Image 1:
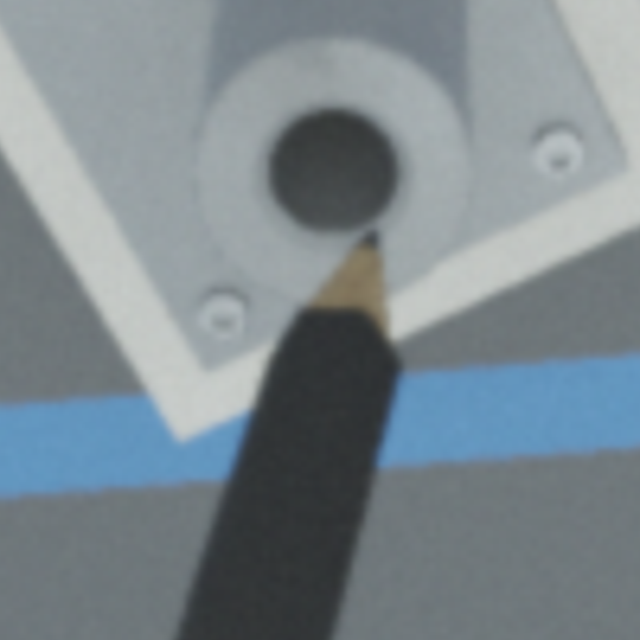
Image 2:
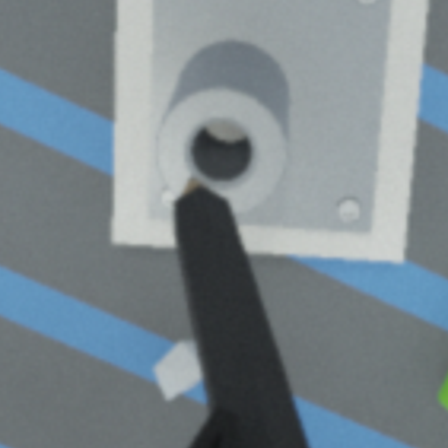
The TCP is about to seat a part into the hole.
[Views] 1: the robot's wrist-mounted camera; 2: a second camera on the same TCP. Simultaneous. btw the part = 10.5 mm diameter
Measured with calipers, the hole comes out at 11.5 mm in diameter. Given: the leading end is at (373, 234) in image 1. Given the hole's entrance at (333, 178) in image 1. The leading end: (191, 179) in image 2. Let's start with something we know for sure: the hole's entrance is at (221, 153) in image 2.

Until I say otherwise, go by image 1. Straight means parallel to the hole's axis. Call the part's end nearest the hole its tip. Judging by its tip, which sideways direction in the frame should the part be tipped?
Left
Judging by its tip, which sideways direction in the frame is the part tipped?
Right
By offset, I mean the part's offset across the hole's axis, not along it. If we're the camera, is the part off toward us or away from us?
toward us
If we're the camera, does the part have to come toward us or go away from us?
away from us
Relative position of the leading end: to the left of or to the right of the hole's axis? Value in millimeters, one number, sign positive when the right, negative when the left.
3.5
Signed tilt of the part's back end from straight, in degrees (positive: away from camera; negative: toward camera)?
+4°
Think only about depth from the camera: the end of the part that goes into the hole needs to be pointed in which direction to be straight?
Away from the camera
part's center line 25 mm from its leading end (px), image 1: (328, 387)
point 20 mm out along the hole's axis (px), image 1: (328, 273)
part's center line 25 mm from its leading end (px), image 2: (202, 223)
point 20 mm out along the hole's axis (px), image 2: (215, 182)
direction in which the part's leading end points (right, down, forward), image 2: [-0.19, -0.39, 0.90]
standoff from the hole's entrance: 17.5 mm
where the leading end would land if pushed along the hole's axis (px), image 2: (198, 154)
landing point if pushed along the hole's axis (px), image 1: (374, 152)
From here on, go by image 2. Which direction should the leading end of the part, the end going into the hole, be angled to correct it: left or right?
right
